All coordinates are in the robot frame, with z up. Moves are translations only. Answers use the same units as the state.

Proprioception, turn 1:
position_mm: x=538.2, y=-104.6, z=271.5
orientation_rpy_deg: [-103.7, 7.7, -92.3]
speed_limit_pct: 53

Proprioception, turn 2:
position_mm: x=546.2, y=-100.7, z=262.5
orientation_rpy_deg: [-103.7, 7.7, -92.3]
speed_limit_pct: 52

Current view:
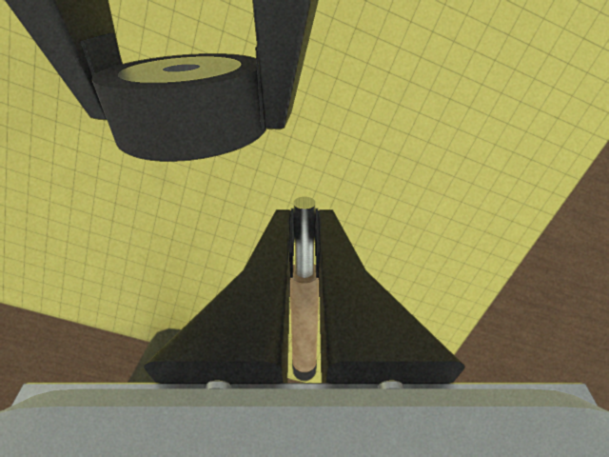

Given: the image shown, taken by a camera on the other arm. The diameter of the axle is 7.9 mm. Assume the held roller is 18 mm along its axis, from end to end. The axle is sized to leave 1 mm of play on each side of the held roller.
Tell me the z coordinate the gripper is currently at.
262.5
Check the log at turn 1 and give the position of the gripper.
x=538.2, y=-104.6, z=271.5
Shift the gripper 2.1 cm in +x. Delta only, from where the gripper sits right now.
x=21.0, y=0.0, z=0.0
